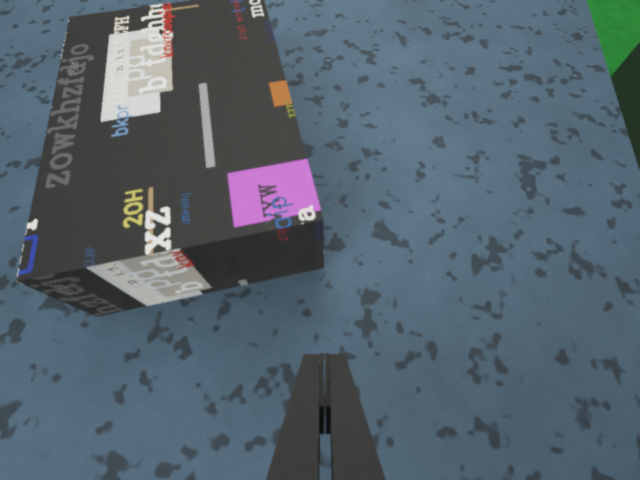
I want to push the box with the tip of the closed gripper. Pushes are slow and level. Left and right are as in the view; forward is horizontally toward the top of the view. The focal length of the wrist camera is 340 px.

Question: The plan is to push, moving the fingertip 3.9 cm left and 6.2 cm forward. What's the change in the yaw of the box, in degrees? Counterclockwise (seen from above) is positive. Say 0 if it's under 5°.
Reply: 0

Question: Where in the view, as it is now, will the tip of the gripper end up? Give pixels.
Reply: (217, 189)

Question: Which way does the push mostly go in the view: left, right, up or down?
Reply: up

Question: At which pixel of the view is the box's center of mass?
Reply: (188, 134)
